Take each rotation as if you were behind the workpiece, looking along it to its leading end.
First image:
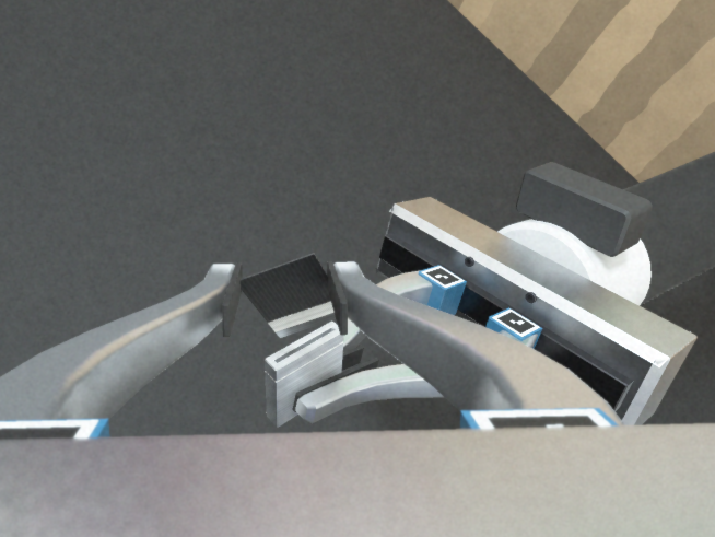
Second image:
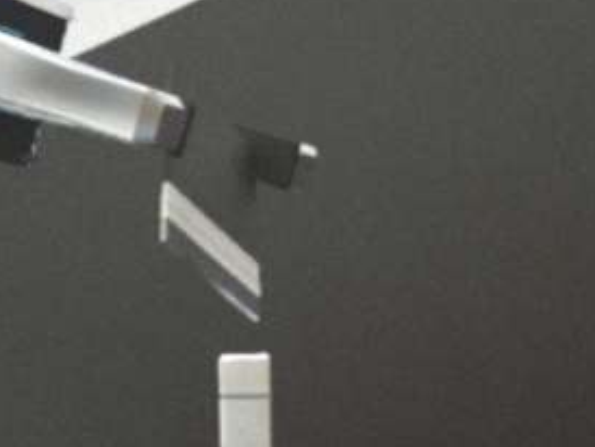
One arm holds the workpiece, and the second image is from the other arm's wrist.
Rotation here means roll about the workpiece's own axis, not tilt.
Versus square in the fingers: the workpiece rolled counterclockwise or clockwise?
counterclockwise
